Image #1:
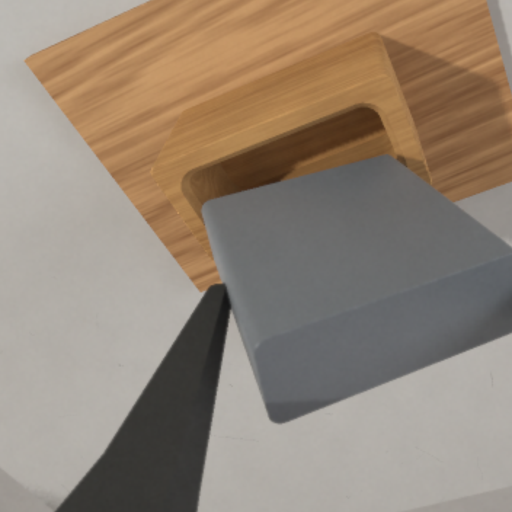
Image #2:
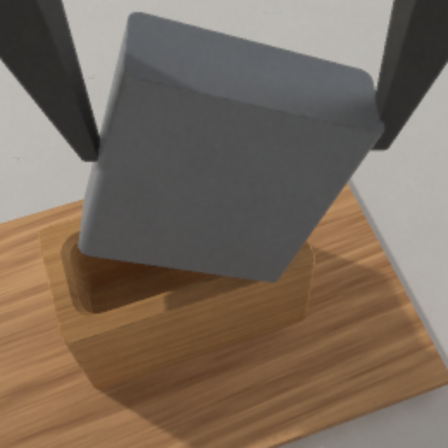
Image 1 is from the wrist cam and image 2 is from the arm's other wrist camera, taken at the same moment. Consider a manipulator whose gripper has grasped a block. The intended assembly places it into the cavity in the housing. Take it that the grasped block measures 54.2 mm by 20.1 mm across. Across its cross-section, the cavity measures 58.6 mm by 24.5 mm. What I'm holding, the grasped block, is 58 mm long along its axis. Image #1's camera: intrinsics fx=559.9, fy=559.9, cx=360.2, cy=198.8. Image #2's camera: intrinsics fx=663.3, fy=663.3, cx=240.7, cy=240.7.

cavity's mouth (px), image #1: (294, 178)
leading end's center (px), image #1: (307, 208)
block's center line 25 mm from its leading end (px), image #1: (339, 251)
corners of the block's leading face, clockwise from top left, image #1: (199, 202), (393, 152), (398, 214), (216, 268)
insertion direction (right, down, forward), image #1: [-0.05, -0.54, 0.84]
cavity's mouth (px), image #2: (174, 245)
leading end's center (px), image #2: (183, 238)
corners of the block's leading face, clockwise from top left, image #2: (84, 192), (274, 225), (280, 284), (77, 254)
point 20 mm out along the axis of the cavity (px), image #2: (166, 207)
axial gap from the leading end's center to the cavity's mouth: 10 mm
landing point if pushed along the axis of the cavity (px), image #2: (187, 257)
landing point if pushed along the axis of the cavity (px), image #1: (308, 189)
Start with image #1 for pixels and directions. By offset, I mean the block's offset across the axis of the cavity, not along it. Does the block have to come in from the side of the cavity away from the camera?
Yes
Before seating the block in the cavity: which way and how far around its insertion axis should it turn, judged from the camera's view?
counterclockwise 18°
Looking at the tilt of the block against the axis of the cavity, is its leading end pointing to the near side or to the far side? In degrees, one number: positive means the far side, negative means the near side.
10
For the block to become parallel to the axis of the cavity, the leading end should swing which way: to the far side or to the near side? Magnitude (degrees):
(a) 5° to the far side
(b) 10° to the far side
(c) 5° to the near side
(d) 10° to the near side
d
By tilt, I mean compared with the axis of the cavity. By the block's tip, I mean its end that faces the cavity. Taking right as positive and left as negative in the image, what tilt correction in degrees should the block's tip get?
19°
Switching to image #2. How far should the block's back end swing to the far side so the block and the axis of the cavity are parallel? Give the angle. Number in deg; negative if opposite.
-2
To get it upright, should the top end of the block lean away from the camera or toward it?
toward
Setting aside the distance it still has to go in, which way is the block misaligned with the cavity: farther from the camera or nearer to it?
Nearer
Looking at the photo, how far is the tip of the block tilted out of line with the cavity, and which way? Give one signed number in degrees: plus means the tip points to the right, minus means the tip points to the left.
-21°
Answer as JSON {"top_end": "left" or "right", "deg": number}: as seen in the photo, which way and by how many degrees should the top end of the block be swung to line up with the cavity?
{"top_end": "left", "deg": 21}
